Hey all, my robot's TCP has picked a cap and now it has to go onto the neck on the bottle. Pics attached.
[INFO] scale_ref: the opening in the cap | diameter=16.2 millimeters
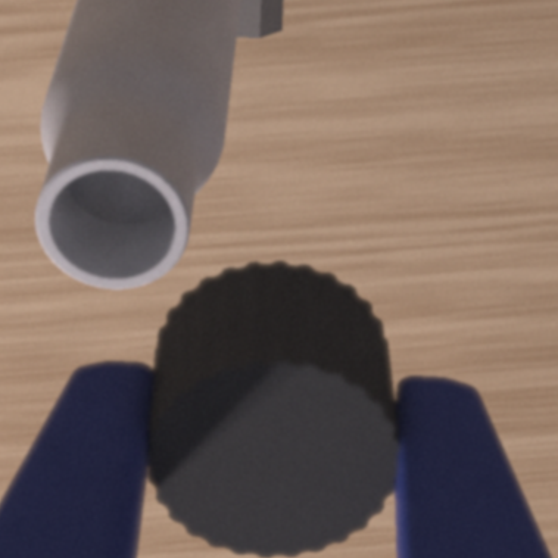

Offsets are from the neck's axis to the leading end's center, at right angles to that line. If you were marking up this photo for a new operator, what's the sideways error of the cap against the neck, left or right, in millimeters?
Right, 16 mm
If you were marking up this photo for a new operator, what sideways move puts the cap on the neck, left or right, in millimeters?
Left, 16 mm
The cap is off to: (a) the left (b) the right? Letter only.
b
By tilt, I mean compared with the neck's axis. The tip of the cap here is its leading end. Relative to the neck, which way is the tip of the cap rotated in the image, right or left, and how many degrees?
Left, 2.5 degrees
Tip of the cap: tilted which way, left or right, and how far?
2.5° to the left
